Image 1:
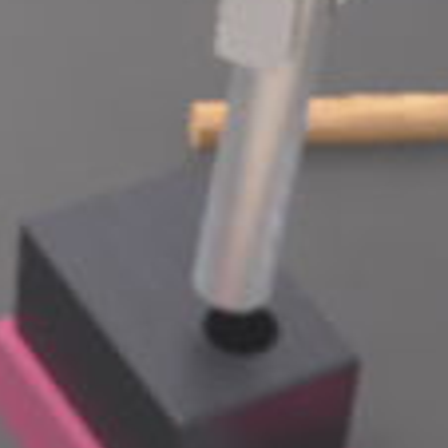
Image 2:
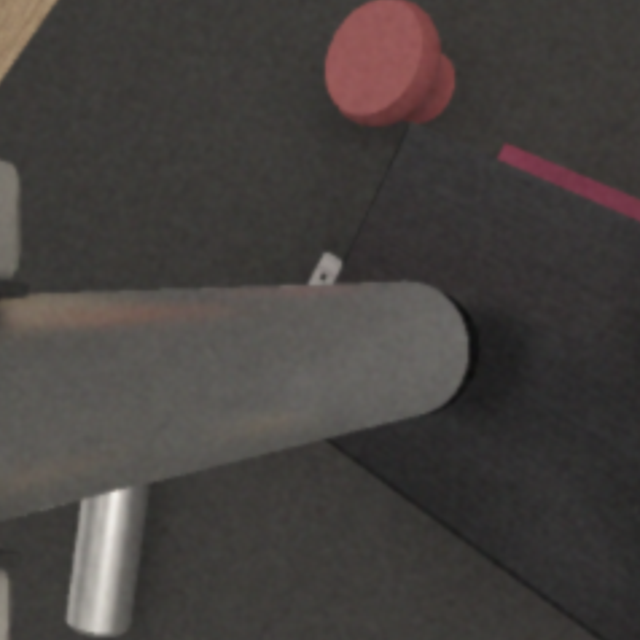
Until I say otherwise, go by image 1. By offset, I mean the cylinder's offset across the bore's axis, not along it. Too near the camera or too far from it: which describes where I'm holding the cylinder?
Too far from it.
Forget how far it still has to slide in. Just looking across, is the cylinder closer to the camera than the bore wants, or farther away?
farther away
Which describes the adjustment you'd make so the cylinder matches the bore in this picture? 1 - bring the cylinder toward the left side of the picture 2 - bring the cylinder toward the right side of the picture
2
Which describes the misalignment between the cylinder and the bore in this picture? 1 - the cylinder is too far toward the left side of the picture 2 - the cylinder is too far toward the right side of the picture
1
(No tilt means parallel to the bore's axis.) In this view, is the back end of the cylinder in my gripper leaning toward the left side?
No
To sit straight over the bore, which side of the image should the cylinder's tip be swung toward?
Right
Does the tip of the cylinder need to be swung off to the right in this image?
Yes.
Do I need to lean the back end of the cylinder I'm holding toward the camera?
Yes.
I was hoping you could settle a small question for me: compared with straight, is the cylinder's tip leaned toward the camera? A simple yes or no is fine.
Yes
